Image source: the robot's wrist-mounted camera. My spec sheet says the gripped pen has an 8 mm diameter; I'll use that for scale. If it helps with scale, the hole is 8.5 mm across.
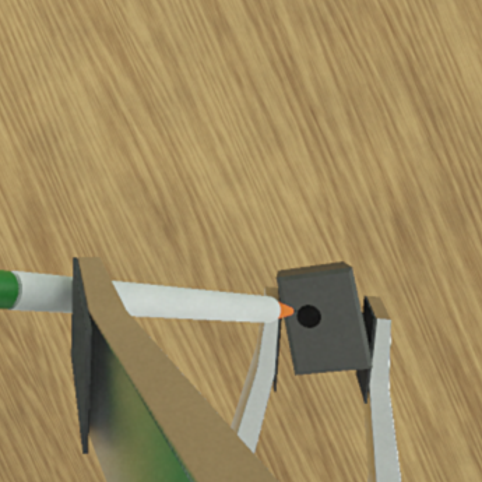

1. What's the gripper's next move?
Swing the gripped pen's rear end 27.1° to the right and 6.8° toward the bottom of the picture, pivoting on its leading end. Move the gripped pen 4 mm to the right and 5 mm toward the bottom of the picture. Then push it straight in.
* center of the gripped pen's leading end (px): [296, 311]
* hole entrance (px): [308, 316]
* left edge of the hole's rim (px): [296, 315]
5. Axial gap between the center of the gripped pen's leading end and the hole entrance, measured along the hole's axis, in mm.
Hard to tell when looking along the axis: about 15 to 42 mm. A side view would settle it.
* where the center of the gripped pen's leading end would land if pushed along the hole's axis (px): [295, 302]
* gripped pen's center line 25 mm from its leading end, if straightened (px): [297, 321]
